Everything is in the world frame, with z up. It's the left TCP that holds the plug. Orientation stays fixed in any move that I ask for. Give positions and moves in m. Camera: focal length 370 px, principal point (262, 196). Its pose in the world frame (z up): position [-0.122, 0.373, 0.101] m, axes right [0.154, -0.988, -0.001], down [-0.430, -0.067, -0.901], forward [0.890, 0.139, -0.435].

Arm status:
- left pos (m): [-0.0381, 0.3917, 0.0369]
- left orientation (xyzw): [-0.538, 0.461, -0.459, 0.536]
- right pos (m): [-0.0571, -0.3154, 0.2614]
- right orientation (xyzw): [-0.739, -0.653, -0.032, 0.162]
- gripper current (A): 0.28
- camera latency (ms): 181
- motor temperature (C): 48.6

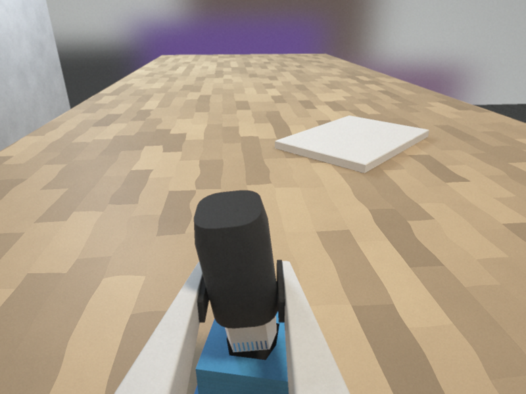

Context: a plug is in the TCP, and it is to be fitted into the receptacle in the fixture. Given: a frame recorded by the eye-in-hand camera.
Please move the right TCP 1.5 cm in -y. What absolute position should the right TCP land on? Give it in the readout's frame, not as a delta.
[-0.0571, -0.3304, 0.2614]
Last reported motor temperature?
48.6 C
